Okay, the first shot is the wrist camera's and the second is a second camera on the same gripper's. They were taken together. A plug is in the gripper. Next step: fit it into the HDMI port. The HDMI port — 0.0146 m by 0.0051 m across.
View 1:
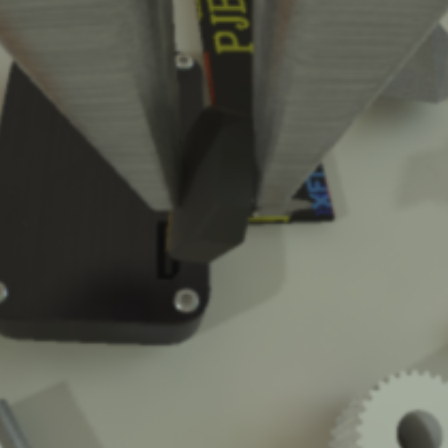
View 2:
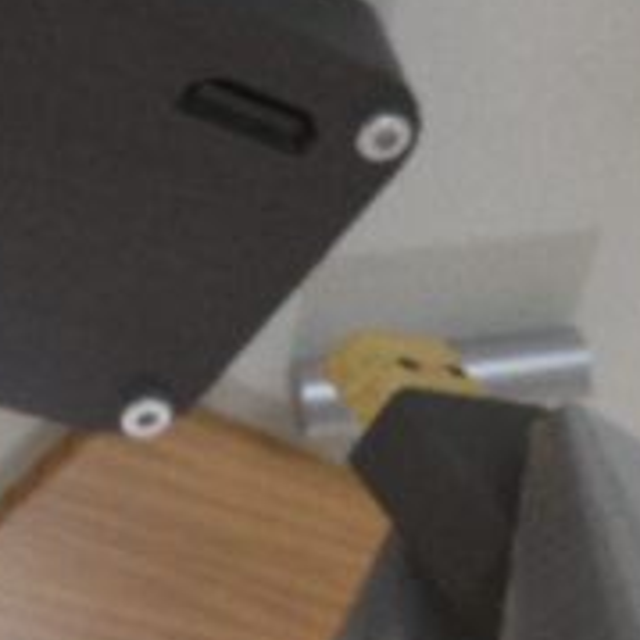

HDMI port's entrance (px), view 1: (168, 249)
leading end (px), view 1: (181, 214)
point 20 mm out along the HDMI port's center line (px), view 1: (177, 203)
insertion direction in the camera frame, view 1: [-0.13, 0.50, 0.86]
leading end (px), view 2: (387, 353)
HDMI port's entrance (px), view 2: (252, 114)
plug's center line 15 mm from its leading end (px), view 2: (494, 485)
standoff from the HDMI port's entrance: 27.1 mm
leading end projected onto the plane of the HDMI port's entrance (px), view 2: (309, 137)
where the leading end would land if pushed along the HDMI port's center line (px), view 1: (168, 277)

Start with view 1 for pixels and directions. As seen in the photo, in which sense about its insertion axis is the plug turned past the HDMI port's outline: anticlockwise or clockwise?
clockwise

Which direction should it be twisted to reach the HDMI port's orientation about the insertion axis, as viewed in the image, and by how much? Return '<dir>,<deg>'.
counterclockwise,2.8

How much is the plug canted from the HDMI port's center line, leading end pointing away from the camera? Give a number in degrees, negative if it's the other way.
13.1

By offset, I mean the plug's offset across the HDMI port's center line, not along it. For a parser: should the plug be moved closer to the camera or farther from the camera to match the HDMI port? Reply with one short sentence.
It should be moved farther from the camera.

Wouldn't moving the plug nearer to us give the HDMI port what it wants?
No

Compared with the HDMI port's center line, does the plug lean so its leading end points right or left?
left

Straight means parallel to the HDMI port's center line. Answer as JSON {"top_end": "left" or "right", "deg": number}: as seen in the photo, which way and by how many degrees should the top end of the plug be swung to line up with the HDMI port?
{"top_end": "left", "deg": 11.5}

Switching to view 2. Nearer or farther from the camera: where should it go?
nearer

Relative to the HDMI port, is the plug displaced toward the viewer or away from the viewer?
Away from the viewer
